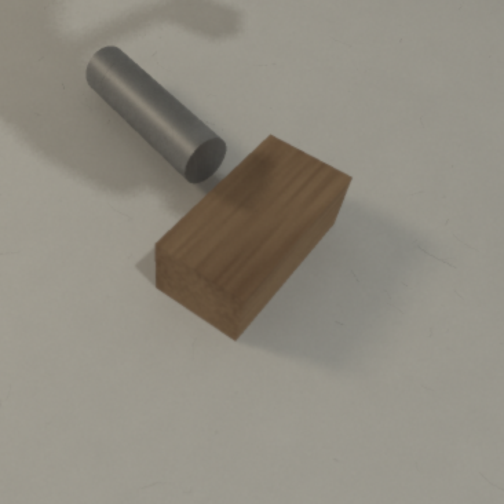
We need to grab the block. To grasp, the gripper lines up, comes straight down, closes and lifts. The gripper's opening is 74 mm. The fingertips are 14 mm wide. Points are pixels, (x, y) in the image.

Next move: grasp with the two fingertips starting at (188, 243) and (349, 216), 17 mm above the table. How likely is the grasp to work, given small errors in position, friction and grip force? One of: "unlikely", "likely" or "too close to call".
unlikely
